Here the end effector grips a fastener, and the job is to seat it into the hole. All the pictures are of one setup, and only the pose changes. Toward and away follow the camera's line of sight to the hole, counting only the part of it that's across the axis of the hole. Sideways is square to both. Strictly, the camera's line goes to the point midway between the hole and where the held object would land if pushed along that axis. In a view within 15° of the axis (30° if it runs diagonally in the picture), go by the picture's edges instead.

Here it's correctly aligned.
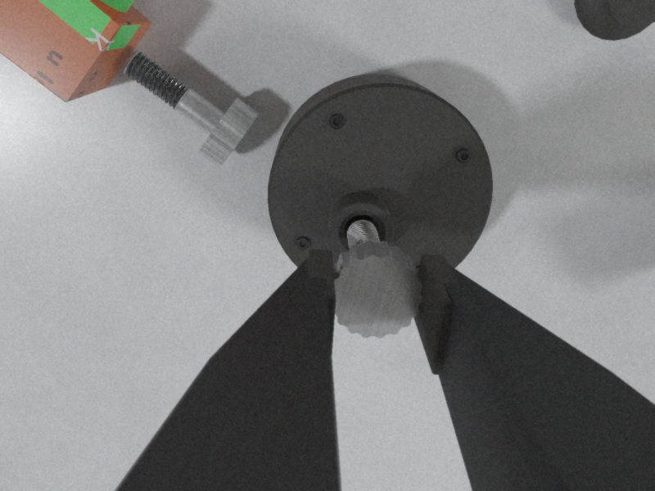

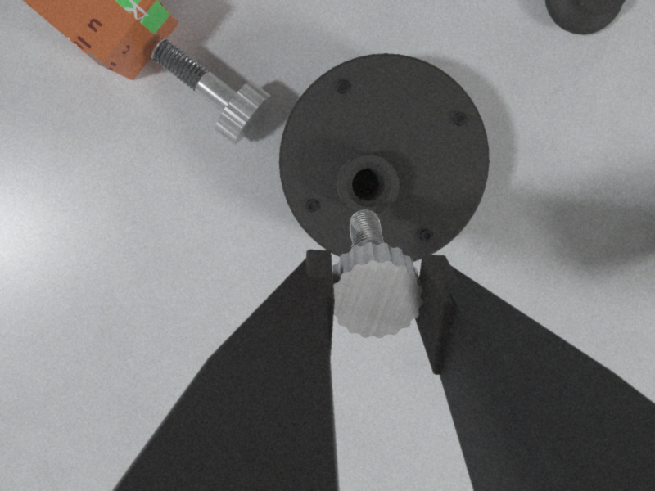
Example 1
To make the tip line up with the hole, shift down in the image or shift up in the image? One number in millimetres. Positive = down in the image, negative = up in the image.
-11.7
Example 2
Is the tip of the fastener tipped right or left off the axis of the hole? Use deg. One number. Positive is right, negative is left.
1
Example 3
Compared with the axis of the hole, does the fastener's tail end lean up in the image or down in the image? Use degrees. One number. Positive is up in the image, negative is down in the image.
-21
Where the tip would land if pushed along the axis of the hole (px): (360, 218)

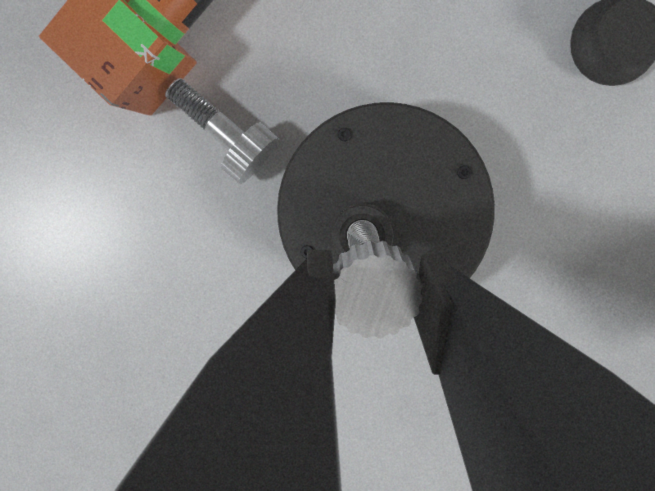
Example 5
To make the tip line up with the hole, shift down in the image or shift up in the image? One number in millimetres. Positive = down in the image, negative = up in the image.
1.6
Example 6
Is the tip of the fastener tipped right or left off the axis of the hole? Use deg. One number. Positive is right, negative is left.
-6
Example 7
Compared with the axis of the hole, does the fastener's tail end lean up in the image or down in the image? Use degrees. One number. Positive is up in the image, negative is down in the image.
-16
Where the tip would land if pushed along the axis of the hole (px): (362, 231)

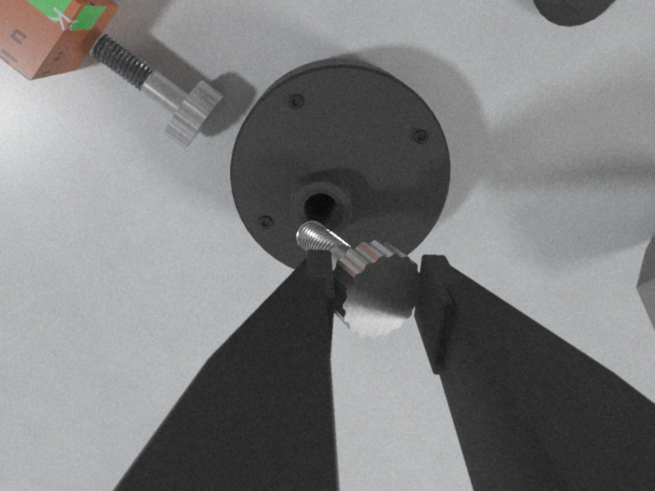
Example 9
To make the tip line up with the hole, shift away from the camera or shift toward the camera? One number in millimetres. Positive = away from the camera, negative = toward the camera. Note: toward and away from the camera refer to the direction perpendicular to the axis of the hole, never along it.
-4.1
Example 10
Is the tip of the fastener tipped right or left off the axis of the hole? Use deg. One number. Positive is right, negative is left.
-26
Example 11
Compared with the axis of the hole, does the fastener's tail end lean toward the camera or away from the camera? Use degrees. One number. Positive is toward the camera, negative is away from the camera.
-2
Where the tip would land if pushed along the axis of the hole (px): (309, 222)

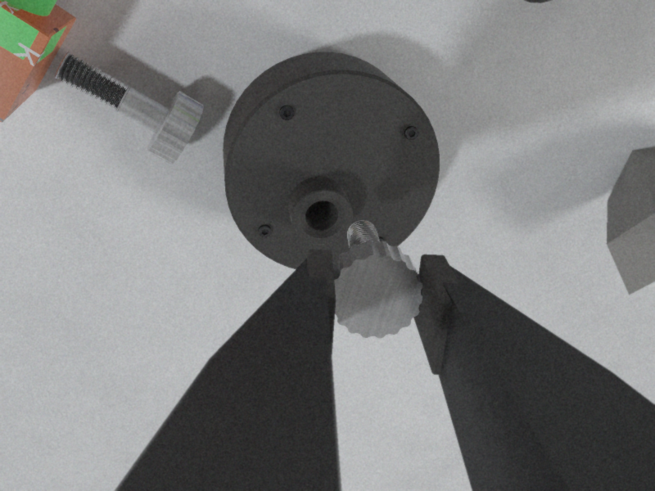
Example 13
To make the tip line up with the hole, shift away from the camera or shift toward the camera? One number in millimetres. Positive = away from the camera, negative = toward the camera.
-4.9
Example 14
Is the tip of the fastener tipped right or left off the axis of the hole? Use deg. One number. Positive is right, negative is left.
6
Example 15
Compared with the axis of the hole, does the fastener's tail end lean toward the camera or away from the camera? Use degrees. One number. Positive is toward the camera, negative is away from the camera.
10
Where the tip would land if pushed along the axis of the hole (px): (354, 217)

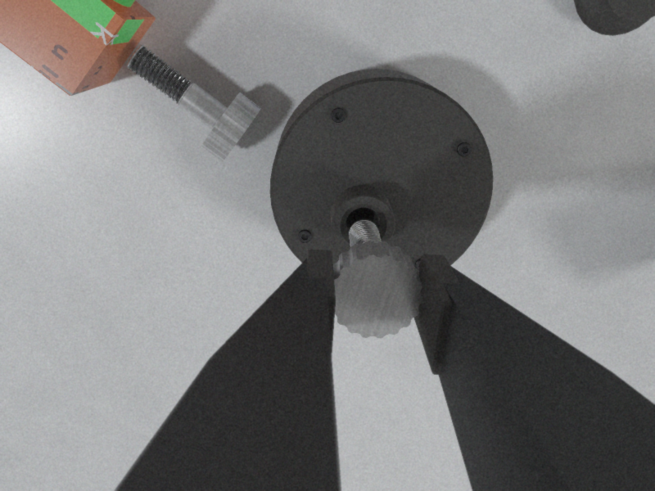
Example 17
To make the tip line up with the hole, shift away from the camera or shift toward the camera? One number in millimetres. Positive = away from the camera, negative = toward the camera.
-1.5
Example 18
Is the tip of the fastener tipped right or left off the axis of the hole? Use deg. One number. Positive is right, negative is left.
1
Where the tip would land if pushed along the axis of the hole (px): (363, 230)
